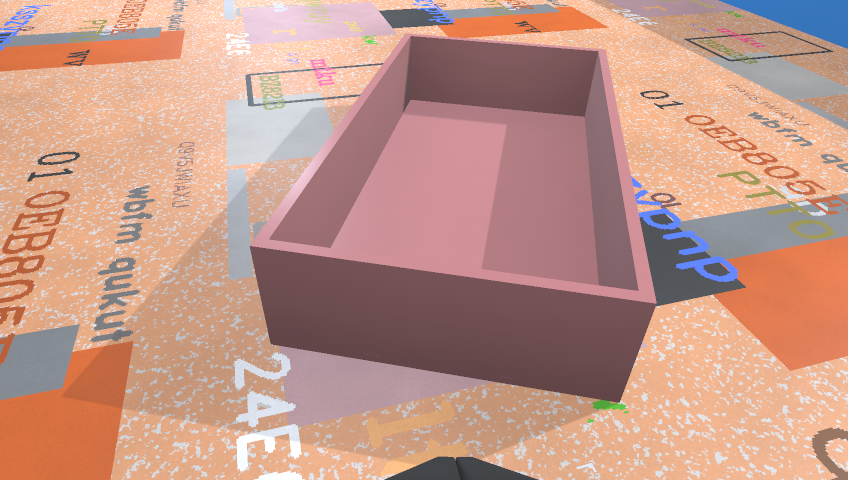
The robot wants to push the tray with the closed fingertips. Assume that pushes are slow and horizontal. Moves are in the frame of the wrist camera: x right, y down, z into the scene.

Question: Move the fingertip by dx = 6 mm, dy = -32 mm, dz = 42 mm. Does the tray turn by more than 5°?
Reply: No.

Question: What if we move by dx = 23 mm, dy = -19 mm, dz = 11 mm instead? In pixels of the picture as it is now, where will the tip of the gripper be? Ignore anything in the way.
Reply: (538, 377)

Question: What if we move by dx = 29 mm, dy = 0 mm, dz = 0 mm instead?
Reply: (572, 466)

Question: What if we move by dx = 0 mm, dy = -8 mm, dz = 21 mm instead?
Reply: (450, 407)
